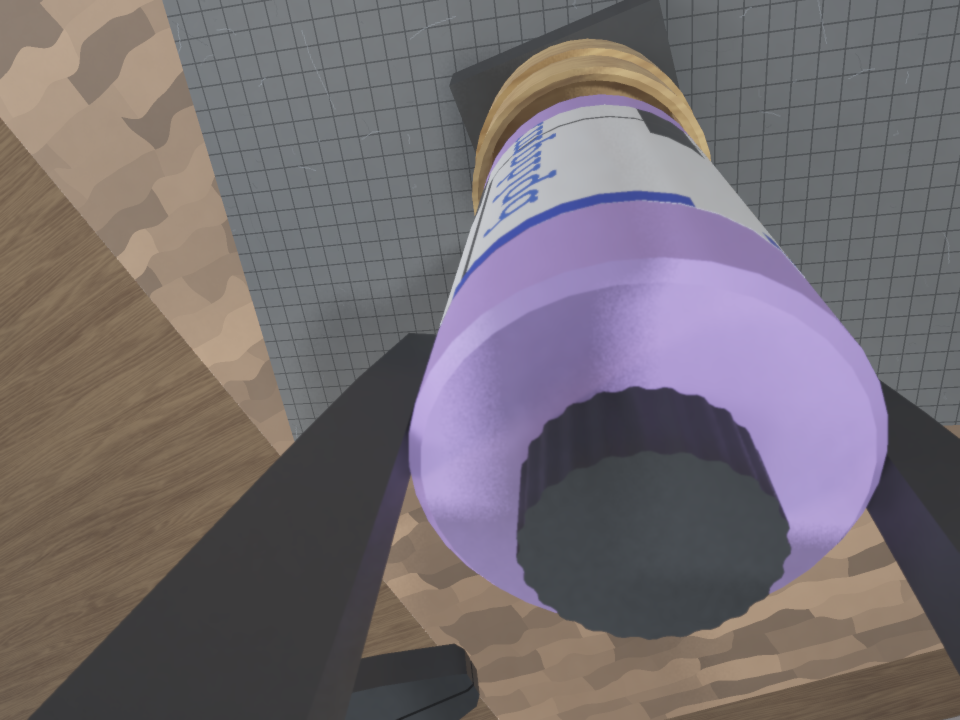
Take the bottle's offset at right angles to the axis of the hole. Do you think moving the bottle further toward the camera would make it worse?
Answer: Yes
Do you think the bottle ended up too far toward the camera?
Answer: Yes
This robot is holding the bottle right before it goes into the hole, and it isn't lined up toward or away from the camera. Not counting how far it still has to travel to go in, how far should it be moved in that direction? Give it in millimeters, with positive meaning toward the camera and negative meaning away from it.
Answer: -1.1 mm
